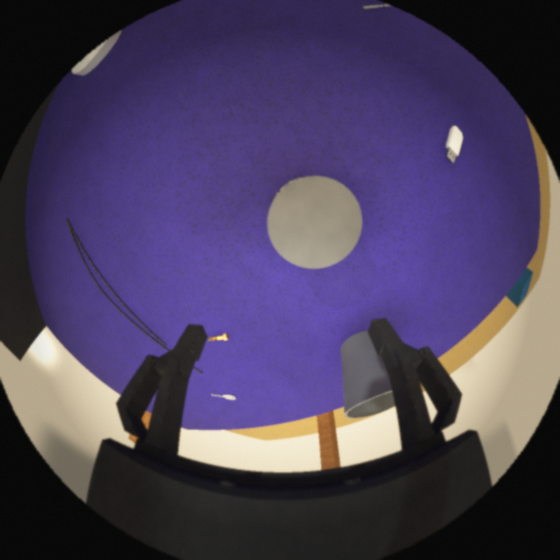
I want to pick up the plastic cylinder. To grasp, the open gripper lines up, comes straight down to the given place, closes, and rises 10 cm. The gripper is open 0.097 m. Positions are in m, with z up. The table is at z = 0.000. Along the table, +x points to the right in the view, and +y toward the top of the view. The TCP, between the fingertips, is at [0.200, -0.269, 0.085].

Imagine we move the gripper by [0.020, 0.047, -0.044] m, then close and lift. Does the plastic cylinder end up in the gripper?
No

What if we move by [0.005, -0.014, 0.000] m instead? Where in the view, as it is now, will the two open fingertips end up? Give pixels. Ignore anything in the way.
[218, 346] and [369, 340]

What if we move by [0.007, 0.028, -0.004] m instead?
[206, 287] and [390, 281]

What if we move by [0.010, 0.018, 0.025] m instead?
[199, 344] and [415, 332]

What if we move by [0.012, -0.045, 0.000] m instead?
[236, 371] and [364, 365]
